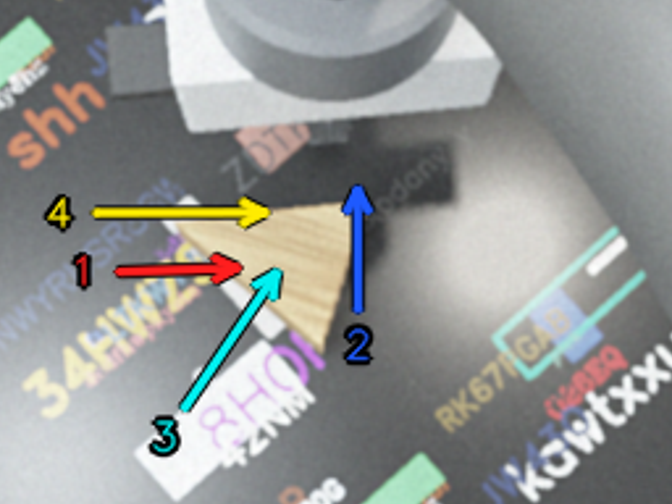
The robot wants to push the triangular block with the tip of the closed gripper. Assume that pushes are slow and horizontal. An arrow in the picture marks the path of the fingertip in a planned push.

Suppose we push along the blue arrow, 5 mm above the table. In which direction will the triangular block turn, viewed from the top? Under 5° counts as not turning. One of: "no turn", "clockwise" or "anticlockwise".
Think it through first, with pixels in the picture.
The push goes from (358, 309) to (357, 189).
In the picture, it goes mostly up.
The center of mass is at (286, 263). Projected to the push's height, it's at (287, 268).
The push's line passes right of the center of mass.
Pushing up, right of the center of mass, turns it counterclockwise.
Answer: anticlockwise
